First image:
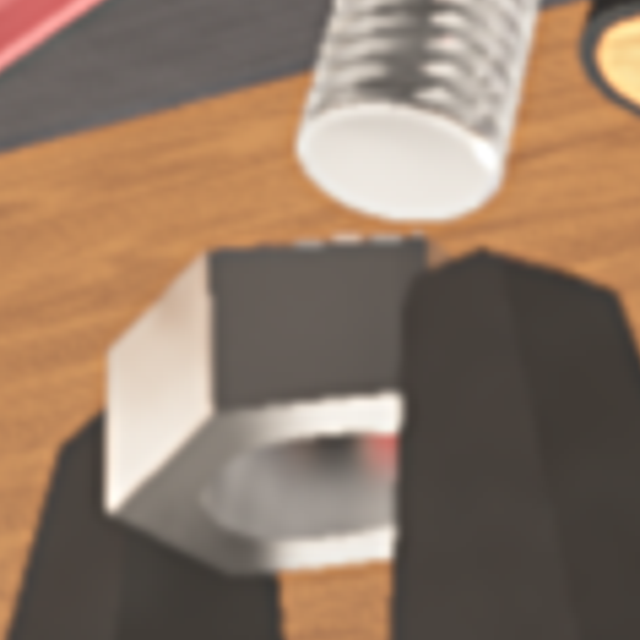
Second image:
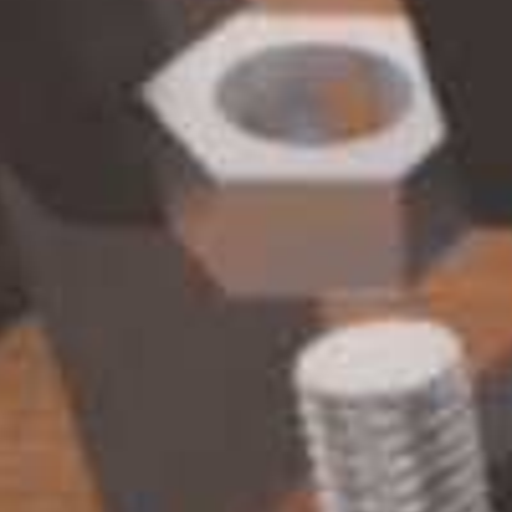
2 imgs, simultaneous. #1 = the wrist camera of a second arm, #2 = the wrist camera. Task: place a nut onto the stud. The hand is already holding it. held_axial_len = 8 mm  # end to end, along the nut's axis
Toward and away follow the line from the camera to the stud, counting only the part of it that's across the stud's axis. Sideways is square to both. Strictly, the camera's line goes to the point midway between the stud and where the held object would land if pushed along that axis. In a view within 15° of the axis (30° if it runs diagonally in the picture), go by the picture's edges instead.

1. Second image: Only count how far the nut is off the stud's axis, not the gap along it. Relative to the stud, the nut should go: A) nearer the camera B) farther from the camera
A

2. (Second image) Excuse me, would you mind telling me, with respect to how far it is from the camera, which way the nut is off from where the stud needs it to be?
Too far from the camera

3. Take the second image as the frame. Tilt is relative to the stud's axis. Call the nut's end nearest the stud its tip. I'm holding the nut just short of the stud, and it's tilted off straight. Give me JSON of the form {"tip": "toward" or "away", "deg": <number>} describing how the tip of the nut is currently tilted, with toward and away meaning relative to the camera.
{"tip": "away", "deg": 14}

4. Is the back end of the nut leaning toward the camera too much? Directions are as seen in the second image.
Yes

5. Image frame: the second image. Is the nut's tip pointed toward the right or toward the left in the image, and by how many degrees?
Toward the left, 5°

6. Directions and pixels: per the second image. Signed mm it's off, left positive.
1.6 mm
